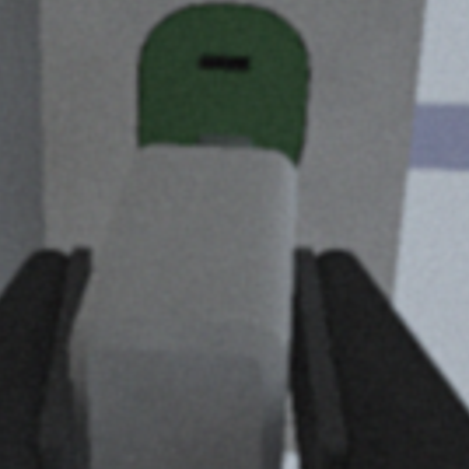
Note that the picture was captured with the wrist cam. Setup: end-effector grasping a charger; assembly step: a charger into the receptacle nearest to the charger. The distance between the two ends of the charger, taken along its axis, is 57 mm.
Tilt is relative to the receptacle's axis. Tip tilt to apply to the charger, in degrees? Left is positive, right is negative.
+6°
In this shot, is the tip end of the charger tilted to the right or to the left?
It's tilted to the right.
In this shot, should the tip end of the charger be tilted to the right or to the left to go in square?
It should be tilted to the left.
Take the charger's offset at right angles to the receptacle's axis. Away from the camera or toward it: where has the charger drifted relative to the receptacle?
Away from it
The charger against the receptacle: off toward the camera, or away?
away
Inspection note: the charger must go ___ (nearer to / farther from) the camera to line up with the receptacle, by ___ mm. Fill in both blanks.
Nearer to, 2.7 mm
